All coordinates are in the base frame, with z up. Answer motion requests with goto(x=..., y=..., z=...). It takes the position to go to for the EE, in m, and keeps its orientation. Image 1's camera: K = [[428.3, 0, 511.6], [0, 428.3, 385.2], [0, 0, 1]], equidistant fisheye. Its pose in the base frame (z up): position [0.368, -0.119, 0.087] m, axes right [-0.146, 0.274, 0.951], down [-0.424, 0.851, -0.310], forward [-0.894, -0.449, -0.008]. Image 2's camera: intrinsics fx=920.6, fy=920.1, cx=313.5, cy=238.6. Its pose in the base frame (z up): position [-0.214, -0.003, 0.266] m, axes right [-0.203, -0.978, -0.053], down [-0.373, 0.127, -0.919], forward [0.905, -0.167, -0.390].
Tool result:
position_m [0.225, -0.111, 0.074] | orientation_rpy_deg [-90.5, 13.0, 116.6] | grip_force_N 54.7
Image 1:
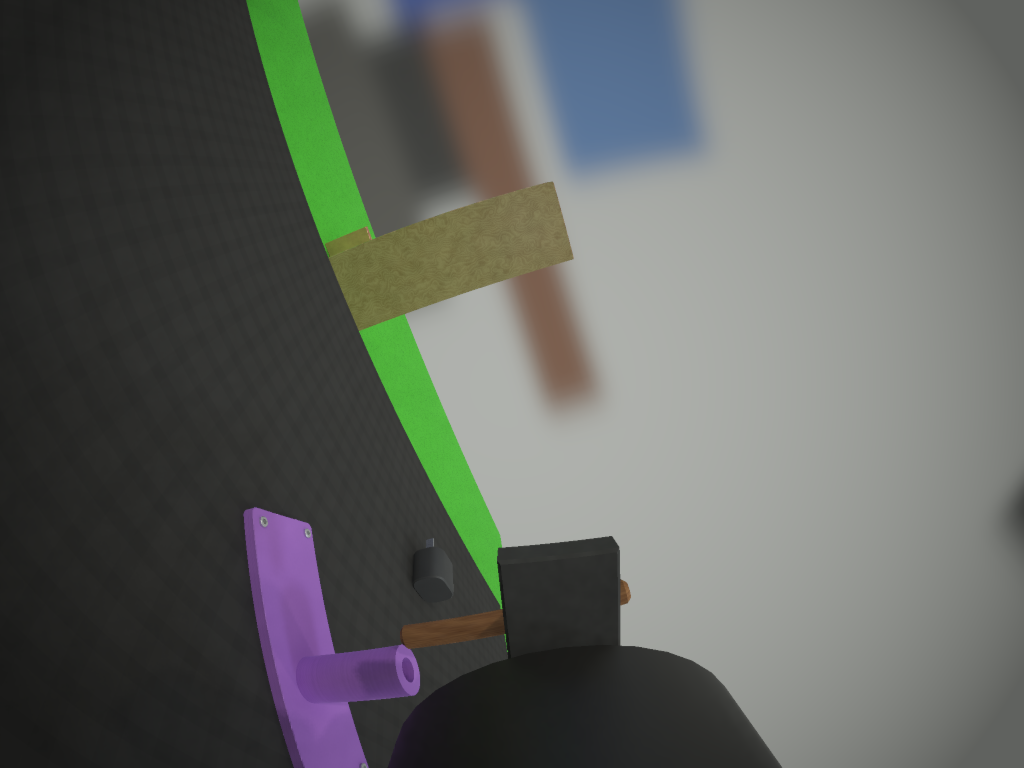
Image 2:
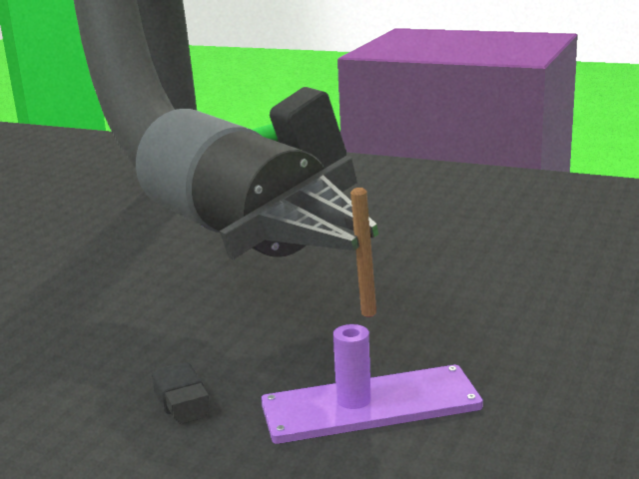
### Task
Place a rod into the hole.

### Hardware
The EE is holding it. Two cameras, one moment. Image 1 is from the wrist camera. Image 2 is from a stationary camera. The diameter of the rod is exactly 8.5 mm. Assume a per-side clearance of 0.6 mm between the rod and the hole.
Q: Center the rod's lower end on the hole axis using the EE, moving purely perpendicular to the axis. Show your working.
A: Now at [0.225, -0.111, 0.074]
Move by [-0.008, 0.013, 0.000]
x: 0.225 - 0.008 = 0.217
y: -0.111 + 0.013 = -0.098
z: 0.074 + 0.000 = 0.074
So: goto(x=0.217, y=-0.098, z=0.074)

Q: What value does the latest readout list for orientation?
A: [-90.5, 13.0, 116.6]
